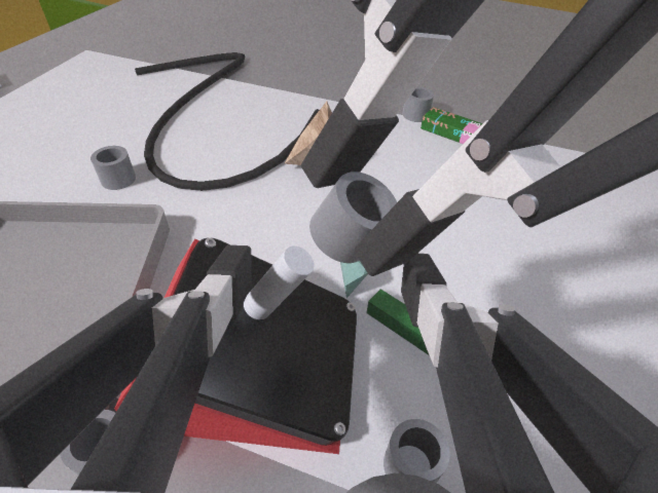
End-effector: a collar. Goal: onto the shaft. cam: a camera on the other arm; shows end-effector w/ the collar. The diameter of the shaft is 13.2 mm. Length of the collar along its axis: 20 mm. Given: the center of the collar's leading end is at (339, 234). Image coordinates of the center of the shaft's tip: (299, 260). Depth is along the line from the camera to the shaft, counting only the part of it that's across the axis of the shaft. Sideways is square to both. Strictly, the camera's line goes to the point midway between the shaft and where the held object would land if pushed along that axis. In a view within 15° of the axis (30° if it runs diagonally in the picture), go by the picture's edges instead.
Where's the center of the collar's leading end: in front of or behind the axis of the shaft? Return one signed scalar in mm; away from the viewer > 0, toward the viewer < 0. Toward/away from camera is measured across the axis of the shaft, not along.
-1.8
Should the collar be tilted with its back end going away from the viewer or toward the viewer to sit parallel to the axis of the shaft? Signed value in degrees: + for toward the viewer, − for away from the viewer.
-6
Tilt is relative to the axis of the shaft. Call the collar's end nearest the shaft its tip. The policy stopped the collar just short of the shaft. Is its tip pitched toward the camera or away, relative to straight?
Its tip is pitched away from the camera.
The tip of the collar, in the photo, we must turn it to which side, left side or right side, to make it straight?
left
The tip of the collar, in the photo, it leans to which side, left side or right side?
right
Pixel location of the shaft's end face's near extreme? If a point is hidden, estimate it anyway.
(290, 269)
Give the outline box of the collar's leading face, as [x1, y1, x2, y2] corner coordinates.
[309, 208, 368, 263]
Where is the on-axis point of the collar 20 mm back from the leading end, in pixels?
(368, 200)
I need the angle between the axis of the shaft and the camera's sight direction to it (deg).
45°
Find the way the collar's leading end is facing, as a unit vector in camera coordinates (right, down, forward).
[-0.44, 0.53, 0.73]
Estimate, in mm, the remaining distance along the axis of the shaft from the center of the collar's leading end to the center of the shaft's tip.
24.3 mm
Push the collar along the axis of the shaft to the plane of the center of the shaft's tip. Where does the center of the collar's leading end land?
(305, 270)
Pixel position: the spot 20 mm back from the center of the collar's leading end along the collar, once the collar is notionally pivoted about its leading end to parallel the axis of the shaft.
(373, 199)
